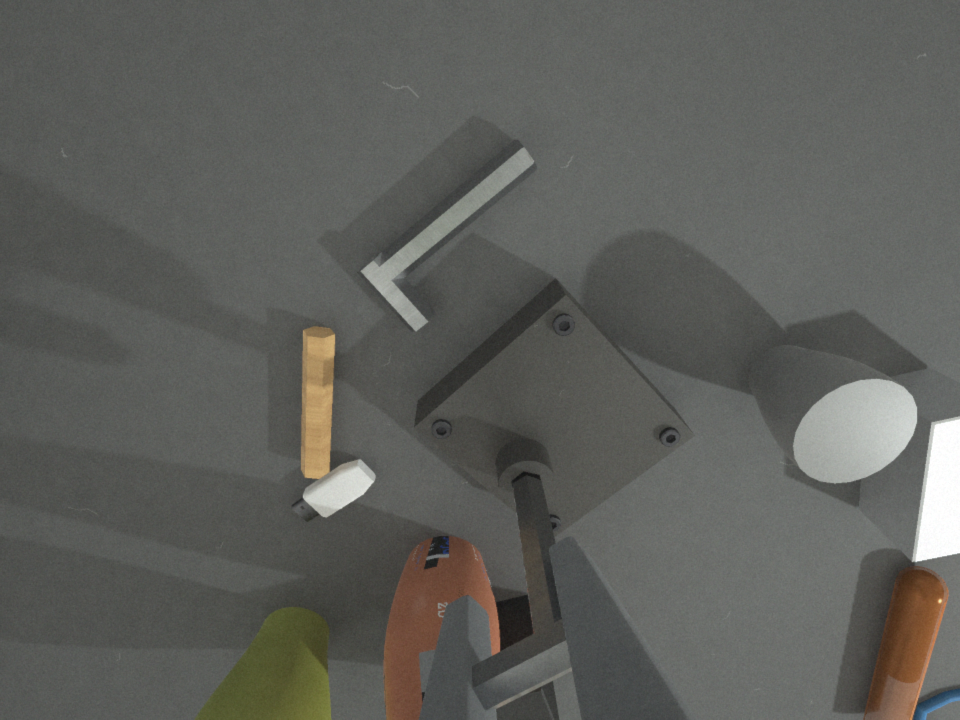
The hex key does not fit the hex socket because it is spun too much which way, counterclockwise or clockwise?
clockwise

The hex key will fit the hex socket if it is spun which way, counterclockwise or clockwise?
counterclockwise
